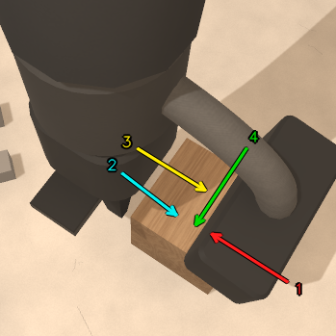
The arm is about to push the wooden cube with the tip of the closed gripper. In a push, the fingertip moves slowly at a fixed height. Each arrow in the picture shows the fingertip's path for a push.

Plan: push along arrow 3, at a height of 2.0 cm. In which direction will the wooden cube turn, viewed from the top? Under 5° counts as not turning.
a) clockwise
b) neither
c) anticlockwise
a
